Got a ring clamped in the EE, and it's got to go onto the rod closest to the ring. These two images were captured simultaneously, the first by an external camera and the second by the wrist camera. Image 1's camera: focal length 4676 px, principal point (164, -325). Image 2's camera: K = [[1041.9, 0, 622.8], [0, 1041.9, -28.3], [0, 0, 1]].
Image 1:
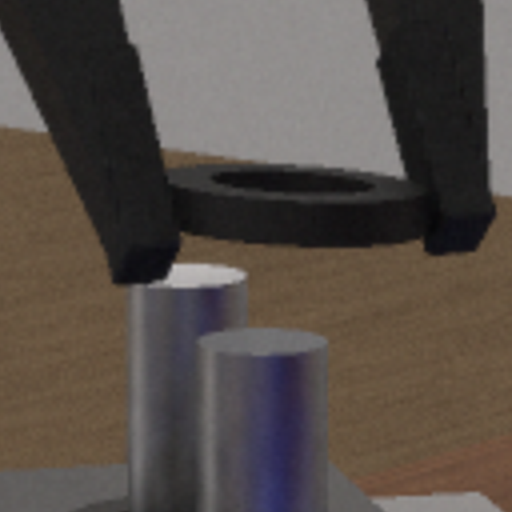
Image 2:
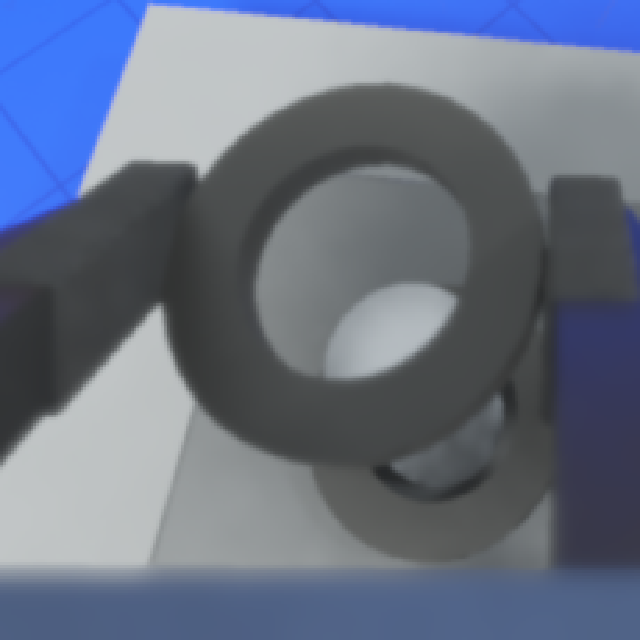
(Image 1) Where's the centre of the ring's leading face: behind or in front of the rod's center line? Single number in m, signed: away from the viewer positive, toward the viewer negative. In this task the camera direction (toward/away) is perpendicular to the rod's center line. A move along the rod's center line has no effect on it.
-0.0042
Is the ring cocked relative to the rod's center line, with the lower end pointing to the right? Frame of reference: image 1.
no
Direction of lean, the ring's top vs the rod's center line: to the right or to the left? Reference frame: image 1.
right
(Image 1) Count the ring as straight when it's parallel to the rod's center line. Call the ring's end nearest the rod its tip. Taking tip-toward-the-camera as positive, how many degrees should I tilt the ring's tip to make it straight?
-2 degrees
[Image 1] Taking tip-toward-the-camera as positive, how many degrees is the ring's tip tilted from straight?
2 degrees
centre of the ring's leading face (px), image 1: (289, 227)
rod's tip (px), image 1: (262, 341)
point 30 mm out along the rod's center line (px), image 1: (261, 99)
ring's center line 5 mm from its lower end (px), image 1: (291, 186)
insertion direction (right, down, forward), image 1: [0.01, 1.00, 0.06]
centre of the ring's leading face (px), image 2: (367, 271)
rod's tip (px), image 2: (404, 362)
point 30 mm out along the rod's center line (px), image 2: (353, 284)
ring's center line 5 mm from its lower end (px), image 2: (354, 257)
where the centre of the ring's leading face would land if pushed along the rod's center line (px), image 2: (391, 311)
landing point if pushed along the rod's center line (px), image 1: (290, 348)
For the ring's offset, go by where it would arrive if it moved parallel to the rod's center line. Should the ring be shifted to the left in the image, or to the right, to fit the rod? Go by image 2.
It should be shifted to the right.
